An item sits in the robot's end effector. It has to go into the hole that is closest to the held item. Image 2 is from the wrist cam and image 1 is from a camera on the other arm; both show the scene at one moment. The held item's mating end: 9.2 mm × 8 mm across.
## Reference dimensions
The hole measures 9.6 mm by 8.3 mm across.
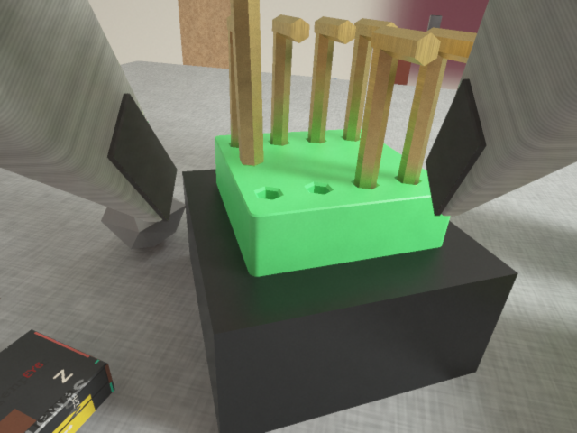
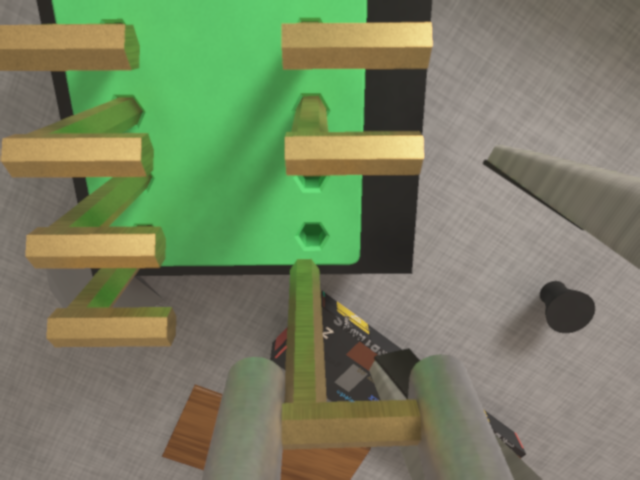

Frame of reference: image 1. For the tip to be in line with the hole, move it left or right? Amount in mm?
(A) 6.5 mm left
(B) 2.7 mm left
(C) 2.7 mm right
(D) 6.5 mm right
D
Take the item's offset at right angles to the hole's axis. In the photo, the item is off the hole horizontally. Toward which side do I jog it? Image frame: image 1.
The right side
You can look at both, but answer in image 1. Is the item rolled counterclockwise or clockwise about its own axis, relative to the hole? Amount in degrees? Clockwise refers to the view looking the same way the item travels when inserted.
Counterclockwise, 0.4°
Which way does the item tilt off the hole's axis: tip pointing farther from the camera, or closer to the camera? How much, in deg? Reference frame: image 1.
Farther, 1.8°
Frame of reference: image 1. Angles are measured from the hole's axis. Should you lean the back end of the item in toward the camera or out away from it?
away
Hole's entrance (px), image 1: (268, 192)
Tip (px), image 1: (251, 162)
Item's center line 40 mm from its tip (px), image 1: (246, 44)
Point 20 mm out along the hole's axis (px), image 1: (270, 142)
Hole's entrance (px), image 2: (312, 236)
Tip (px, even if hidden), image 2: (304, 269)
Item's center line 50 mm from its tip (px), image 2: (305, 375)
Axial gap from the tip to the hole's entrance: 12.1 mm
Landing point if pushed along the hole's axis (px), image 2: (305, 253)
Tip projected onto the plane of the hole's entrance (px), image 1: (251, 191)
